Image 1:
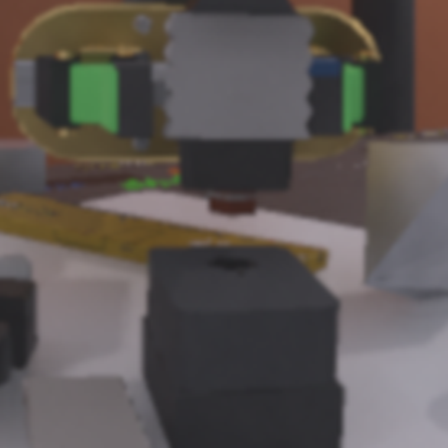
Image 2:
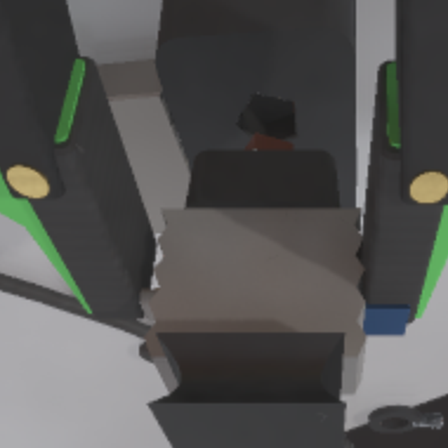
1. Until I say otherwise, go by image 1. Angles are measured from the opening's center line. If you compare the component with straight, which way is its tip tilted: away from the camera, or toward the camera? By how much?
Toward the camera, 3 degrees

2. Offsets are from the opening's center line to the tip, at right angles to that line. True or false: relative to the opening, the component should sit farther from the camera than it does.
False

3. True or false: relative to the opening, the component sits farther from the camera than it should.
True
